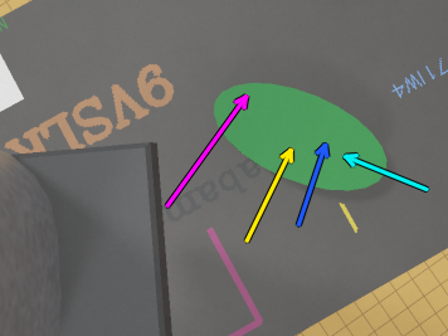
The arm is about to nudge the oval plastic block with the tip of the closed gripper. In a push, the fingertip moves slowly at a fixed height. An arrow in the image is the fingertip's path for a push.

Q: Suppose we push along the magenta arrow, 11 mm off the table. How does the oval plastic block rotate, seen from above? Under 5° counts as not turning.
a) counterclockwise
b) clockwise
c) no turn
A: b
